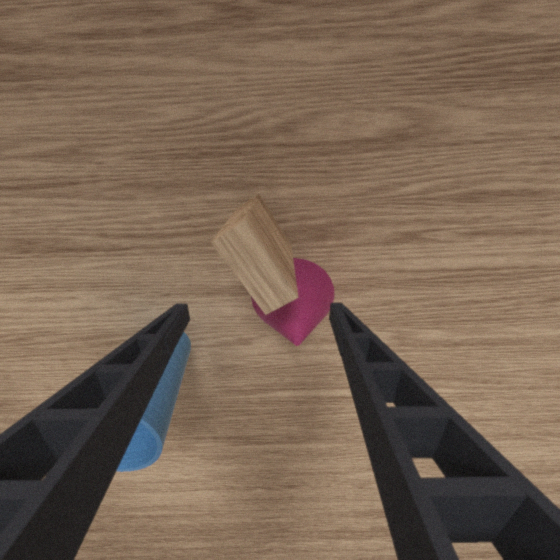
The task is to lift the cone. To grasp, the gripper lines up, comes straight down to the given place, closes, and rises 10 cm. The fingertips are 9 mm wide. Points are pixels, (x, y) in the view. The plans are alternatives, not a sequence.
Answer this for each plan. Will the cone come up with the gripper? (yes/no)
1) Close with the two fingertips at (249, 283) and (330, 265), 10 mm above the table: no
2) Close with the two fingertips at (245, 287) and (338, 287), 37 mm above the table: no
